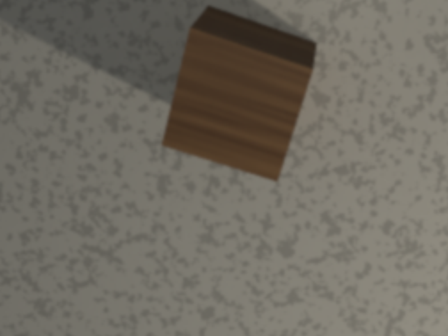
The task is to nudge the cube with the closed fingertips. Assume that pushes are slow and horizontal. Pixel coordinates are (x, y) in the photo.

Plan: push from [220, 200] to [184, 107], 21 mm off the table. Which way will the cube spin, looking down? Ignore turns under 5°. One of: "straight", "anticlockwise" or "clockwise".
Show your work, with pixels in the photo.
In the photo, it goes mostly up.
The center of mass is at [242, 92].
The push's line passes left of the center of mass.
Pushing up, left of the center of mass, turns it clockwise.
Answer: clockwise
